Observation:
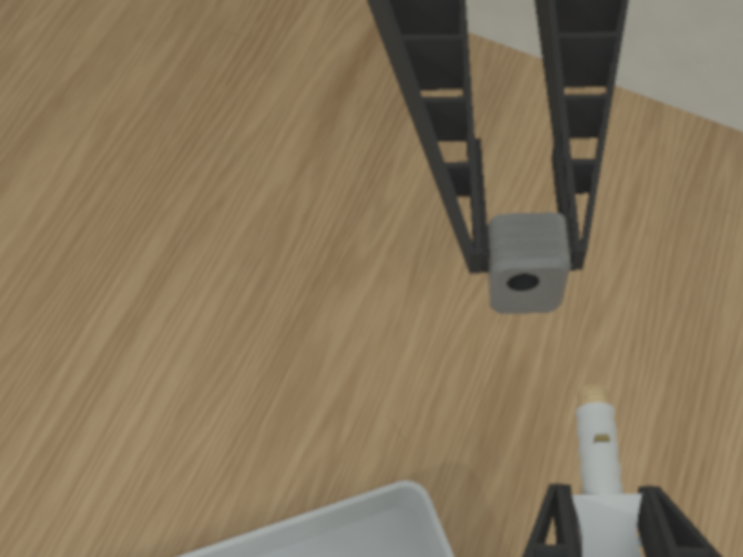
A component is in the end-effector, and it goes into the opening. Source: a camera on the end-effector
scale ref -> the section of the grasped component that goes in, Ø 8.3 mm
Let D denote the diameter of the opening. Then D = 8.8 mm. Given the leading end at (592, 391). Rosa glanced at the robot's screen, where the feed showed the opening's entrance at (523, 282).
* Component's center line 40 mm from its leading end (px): (606, 536)
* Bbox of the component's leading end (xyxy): [577, 384, 607, 398]
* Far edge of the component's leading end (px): (593, 398)
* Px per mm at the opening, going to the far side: 2.0
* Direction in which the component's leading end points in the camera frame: [-0.03, -0.90, 0.44]
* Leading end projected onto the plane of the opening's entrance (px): (581, 301)

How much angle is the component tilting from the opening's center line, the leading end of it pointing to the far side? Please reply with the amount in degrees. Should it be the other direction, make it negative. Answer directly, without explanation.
4

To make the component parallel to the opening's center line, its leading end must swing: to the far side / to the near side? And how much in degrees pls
Near side, 4°

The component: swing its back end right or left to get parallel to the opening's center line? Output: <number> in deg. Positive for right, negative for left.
1

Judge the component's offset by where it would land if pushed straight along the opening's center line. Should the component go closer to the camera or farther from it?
Closer

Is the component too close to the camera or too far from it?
Too far
